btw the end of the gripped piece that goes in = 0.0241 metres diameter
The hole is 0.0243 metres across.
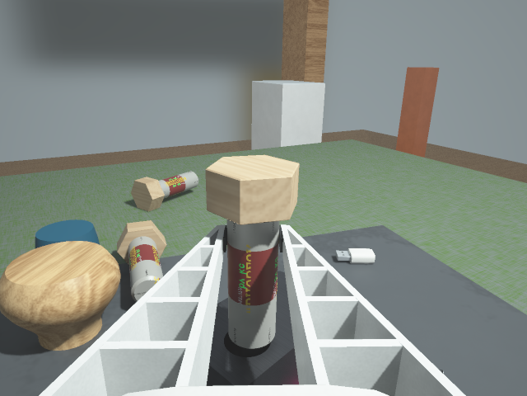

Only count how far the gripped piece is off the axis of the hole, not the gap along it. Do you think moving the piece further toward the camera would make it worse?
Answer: No
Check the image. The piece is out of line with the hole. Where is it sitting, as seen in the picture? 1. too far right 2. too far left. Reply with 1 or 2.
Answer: 1
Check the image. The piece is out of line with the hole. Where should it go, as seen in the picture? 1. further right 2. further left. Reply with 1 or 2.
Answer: 2
